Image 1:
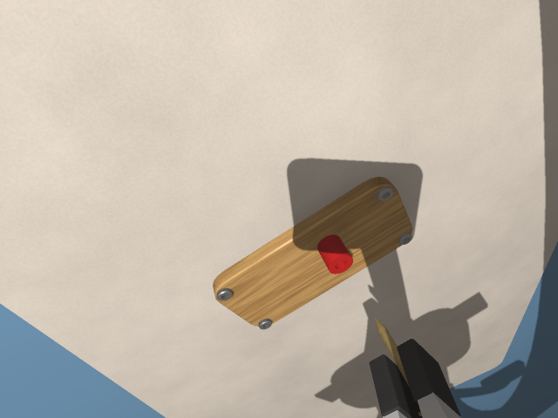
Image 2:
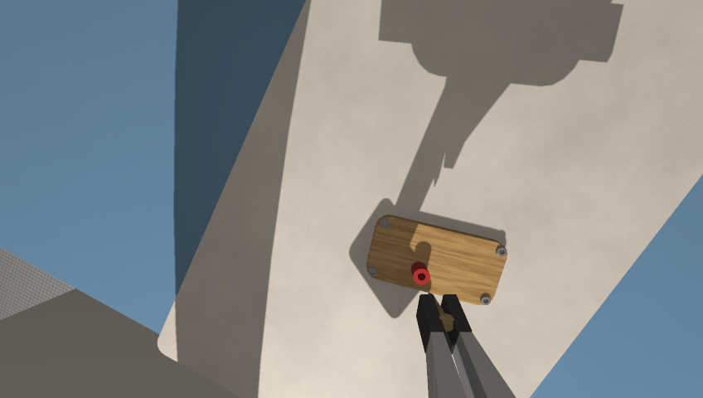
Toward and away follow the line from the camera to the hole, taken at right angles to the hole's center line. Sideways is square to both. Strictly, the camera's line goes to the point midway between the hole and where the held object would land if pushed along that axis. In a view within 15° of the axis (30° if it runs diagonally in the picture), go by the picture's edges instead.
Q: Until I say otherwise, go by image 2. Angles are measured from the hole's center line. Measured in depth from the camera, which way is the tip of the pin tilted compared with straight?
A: Away from the camera

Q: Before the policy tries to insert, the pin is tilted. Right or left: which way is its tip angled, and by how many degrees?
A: Left, 4.1 degrees

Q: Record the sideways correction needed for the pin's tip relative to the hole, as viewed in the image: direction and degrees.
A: Right, 4.1°

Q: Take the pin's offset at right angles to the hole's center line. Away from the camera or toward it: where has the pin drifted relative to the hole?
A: Toward it

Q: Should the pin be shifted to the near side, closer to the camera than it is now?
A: No

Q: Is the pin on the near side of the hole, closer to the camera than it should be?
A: Yes
